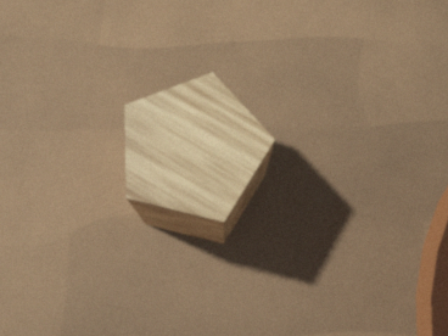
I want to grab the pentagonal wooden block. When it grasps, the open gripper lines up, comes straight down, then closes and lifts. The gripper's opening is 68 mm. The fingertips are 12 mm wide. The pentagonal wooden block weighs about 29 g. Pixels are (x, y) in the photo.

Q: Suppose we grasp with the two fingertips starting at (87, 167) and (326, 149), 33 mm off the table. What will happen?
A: It's held firmly, and lifts cleanly.
